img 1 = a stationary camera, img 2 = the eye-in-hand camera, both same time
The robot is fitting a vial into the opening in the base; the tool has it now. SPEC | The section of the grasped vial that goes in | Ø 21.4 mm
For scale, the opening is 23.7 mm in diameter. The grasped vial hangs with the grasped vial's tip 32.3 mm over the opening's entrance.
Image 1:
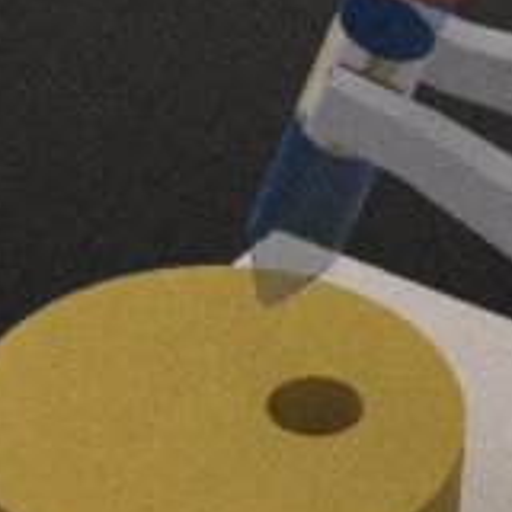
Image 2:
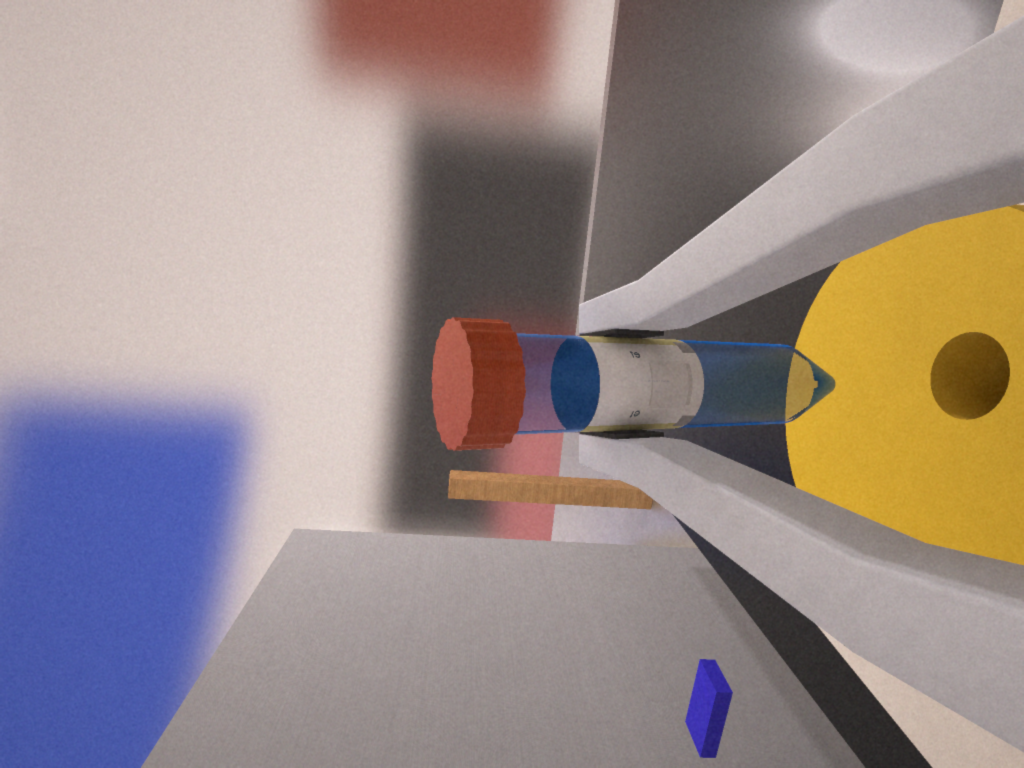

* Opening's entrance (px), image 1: (315, 406)
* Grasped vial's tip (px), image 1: (267, 298)
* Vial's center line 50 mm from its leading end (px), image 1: (336, 141)
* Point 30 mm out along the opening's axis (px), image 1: (317, 303)
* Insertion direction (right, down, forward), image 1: [0.01, 0.73, 0.68]
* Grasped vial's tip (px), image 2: (826, 384)
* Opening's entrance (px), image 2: (967, 375)
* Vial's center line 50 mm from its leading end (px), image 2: (689, 384)
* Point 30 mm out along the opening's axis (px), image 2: (862, 367)
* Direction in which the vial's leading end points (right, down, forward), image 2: [0.91, 0.00, 0.41]
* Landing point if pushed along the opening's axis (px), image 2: (932, 392)
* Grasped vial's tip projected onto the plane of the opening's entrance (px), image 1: (266, 409)
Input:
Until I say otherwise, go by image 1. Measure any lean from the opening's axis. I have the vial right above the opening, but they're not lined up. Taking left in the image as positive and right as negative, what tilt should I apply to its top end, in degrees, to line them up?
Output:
17°
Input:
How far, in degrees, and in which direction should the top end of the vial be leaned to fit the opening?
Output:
17° to the left
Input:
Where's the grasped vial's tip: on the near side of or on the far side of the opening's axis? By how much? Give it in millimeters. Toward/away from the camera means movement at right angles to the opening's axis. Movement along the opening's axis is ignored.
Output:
Near side, 1.5 mm
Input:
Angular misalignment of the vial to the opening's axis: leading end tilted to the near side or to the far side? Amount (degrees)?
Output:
Far side, 9 degrees
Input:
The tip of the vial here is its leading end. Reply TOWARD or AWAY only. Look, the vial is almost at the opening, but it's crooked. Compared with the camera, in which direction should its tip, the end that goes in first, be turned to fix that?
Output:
TOWARD
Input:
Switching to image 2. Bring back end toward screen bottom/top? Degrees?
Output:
Toward screen top, 3°
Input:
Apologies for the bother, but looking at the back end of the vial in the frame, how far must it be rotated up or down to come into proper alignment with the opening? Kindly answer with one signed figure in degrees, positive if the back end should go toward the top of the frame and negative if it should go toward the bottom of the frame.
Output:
+3°
